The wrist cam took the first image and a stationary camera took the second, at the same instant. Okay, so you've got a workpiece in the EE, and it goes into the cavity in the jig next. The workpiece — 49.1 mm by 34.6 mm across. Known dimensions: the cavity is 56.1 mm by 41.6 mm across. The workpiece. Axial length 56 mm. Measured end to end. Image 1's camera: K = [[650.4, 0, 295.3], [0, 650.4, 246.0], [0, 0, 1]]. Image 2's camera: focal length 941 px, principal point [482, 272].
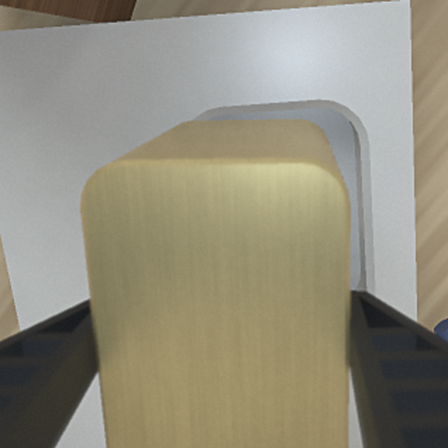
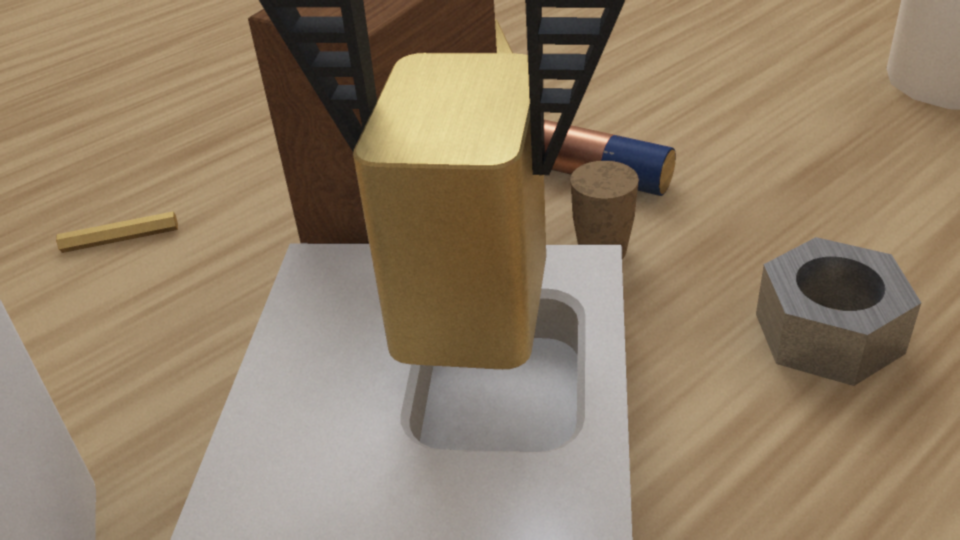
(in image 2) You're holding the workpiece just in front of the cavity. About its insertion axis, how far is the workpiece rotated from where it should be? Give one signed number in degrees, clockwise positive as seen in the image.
+3°
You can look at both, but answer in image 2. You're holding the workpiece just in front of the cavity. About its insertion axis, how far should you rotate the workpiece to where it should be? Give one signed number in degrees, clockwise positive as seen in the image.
-3°
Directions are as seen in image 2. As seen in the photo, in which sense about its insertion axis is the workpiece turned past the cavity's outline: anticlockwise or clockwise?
clockwise
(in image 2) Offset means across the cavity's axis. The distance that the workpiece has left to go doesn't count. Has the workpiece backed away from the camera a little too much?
Yes
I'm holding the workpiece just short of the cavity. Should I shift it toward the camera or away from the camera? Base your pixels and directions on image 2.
I should shift it toward the camera.
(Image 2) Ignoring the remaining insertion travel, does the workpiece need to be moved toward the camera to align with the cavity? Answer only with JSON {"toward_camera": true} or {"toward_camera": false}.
{"toward_camera": true}
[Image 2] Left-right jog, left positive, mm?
-5.3 mm
